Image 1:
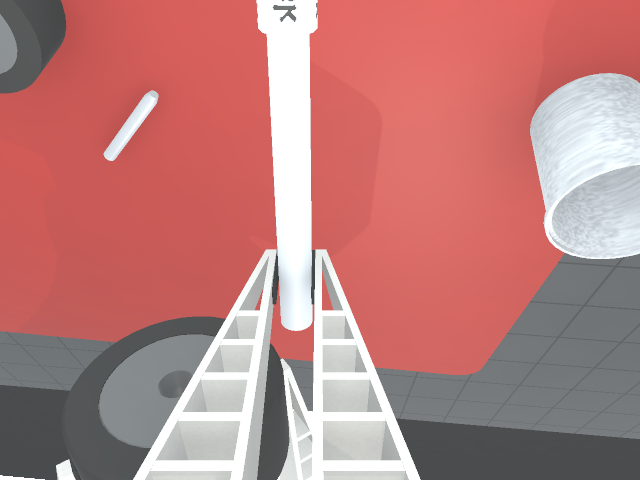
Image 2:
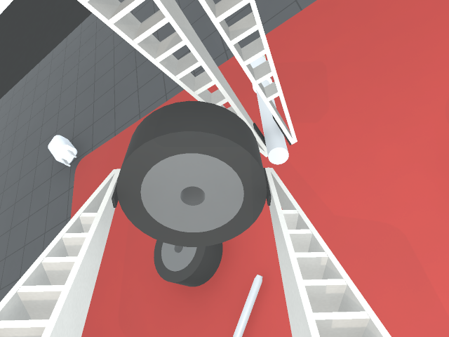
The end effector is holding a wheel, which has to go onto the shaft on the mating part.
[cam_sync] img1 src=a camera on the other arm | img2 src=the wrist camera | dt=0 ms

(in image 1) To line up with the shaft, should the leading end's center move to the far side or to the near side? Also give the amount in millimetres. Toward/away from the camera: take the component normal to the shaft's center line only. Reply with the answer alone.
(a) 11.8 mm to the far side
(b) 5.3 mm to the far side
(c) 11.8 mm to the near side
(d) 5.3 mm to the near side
a

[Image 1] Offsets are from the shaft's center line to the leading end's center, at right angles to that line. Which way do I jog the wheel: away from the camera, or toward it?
away

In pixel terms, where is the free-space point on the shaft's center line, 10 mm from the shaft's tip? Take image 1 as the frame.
(297, 350)

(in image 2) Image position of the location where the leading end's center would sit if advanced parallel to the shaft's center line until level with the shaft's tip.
(195, 154)

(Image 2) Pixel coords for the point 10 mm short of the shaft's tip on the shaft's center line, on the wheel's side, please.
(281, 171)

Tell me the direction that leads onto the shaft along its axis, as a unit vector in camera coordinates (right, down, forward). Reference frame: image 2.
[0.00, -0.58, 0.81]

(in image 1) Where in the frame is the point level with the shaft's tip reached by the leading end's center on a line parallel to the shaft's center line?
(173, 371)

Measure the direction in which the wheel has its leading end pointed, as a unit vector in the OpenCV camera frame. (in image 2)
[-0.04, -0.58, 0.81]

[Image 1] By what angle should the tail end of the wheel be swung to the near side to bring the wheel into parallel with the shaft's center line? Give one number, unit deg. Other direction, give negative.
0.6

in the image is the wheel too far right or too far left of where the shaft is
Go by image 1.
too far left

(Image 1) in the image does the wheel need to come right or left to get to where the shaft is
right

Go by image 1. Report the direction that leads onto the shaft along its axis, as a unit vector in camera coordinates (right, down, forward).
[0.00, -0.86, -0.51]

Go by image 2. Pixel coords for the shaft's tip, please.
(278, 156)

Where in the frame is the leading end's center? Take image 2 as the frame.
(194, 159)

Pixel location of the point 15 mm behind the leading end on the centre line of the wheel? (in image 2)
(193, 184)

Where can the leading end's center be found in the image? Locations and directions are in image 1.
(176, 383)

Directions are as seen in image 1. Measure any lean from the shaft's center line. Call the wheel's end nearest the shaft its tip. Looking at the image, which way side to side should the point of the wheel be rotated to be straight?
Right

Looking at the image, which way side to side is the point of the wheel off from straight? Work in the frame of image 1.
Left

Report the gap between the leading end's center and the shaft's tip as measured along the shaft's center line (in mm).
3.8

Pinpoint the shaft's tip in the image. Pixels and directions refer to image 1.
(296, 320)

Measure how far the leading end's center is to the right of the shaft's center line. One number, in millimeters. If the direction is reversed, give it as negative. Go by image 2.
-31.8
